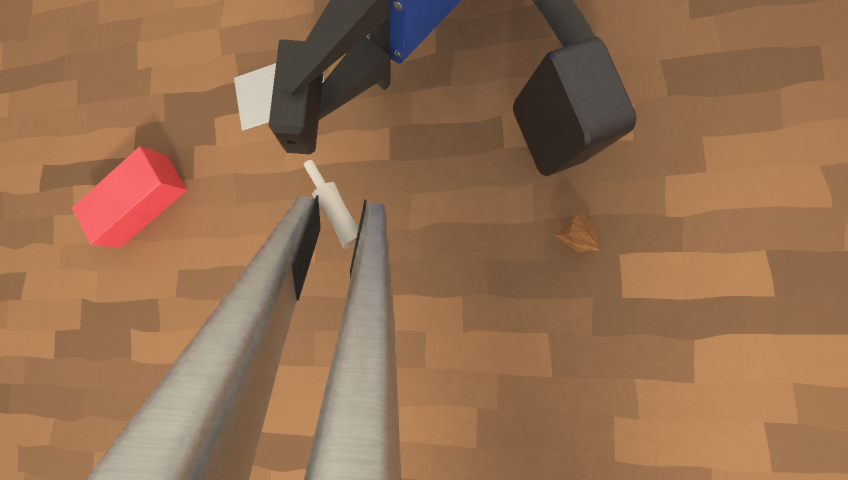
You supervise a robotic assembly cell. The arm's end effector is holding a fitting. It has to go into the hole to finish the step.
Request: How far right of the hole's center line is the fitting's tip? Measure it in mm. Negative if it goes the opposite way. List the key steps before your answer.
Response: Tip at [308, 162], hole at [291, 142]
Gap along the axis ≈ 18.2 mm
Pushed straight in, it lands at [313, 114]
Its miss has a component of 18.7 px right
Scale that way ≈ 2.66 px/mm
Offset = 18.7 / 2.66 = 7.0 mm
Answer: 7.0
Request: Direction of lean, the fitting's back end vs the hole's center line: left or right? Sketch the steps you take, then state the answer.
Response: Tip at [308, 162]
30 mm back along its center line: [349, 233]
If it were straight, that would be at [299, 245]
The difference has a component of 47.9 px right
At about 2.95 px/mm, that's 47.9 / 2.95 = 16.2 mm
Its back end leans asin(16.2 / 30) = 33° that way, so its tip points left
Answer: right
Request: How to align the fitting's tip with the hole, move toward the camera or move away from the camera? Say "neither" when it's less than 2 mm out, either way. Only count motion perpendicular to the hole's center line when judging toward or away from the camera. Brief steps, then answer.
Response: Tip at [308, 162], hole at [291, 142]
Gap along the axis ≈ 18.2 mm
Pushed straight in, it lands at [313, 114]
Its miss has a component of 30.9 px toward the camera
Scale that way ≈ 1.01 px/mm
Offset = 30.9 / 1.01 = 30.6 mm
Answer: away
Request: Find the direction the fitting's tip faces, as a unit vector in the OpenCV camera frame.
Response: [-0.51, -0.85, 0.13]
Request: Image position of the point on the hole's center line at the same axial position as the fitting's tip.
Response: [286, 183]
